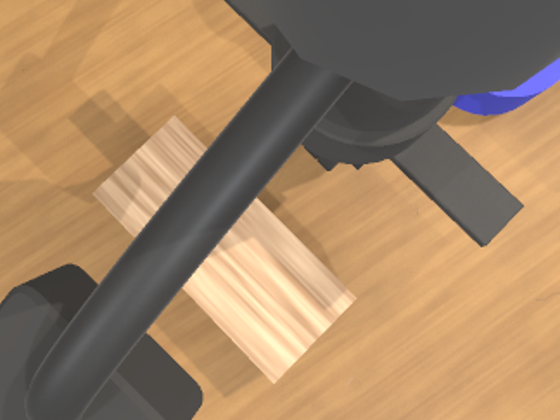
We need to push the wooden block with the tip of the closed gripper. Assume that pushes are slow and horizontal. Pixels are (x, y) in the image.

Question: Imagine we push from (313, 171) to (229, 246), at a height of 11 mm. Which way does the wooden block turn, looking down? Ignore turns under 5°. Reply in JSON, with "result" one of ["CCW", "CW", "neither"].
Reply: {"result": "neither"}
